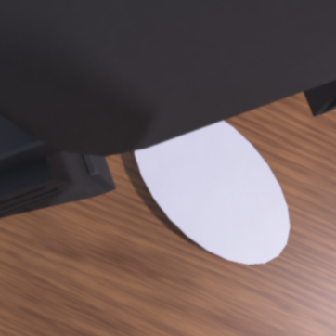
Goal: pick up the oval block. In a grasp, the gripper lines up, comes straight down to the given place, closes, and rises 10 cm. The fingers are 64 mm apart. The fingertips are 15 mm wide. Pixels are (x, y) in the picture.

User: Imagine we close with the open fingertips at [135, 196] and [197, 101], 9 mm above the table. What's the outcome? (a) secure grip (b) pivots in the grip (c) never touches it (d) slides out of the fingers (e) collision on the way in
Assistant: a
